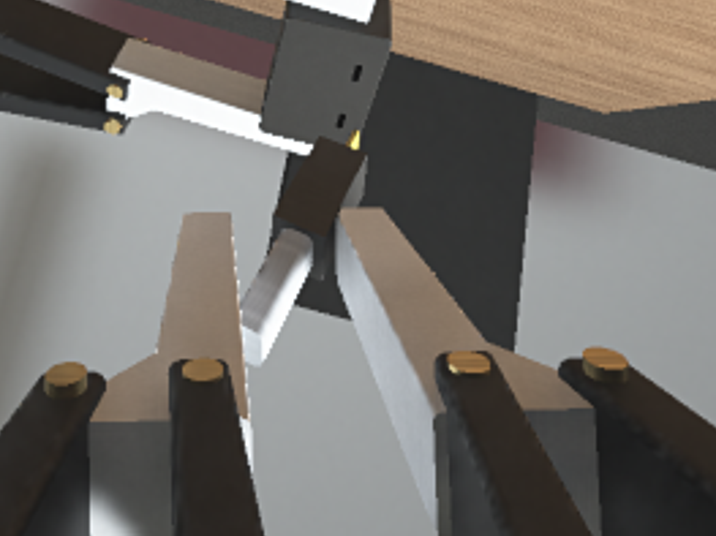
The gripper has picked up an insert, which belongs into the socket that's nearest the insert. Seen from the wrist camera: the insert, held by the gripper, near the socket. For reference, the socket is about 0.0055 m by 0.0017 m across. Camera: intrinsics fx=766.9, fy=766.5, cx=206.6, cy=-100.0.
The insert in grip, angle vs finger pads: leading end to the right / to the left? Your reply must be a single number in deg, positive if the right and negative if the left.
30.3

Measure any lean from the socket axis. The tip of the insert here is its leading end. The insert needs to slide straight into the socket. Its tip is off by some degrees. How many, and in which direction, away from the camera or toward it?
5.9 degrees, away from the camera.

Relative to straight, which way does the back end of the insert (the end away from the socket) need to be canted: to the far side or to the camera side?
Far side

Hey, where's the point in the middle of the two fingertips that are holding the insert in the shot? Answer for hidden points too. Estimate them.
[284, 247]

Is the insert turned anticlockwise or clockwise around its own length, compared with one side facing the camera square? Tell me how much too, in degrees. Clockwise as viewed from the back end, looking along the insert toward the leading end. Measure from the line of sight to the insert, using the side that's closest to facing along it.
Can't tell exactly from this view: probably between 9.0° anticlockwise and 48.0° anticlockwise. A closer look or another angle would help.

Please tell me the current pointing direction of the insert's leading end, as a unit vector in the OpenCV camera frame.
[0.49, -0.39, 0.78]

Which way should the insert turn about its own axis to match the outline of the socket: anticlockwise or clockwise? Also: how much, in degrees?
Unclear from this view: probably between 44.0° clockwise and 5.0° clockwise. A closer look or another angle would help.

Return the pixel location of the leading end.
[355, 138]

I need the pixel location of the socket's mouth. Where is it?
[356, 73]

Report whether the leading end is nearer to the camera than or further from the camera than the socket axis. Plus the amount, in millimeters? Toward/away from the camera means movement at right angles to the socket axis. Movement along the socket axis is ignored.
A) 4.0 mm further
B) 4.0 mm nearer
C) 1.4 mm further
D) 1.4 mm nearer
D

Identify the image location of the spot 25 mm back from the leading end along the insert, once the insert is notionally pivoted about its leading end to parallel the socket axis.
[352, 242]

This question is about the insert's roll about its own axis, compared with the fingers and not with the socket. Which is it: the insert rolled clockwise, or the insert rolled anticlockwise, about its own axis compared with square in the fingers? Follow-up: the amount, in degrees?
Can't tell exactly from this view: somewhere between 33.0° clockwise and 6.0° anticlockwise. I'd look again from closer, or from another side.

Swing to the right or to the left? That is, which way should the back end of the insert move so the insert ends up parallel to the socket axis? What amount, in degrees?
right, 18.3°

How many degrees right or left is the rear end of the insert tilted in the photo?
18.3° left.

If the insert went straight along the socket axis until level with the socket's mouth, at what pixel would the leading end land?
[357, 69]

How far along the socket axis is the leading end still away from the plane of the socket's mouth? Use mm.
21.4 mm
